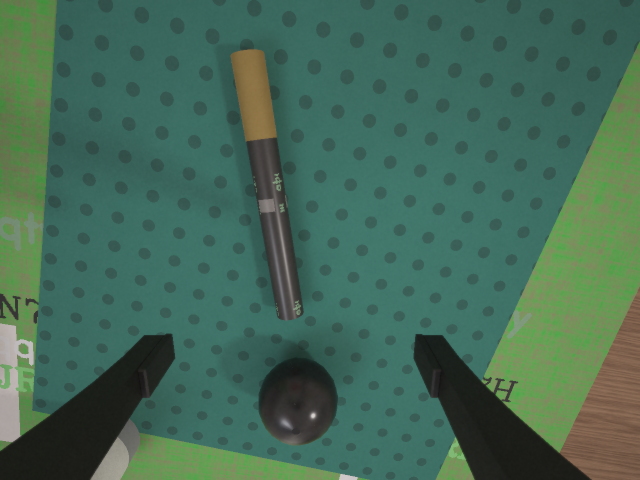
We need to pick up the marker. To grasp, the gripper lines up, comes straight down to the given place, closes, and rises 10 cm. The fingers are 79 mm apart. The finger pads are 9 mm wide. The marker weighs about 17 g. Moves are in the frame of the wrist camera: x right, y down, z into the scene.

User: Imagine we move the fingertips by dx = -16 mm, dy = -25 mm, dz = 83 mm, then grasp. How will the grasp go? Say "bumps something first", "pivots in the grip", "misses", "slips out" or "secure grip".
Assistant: secure grip
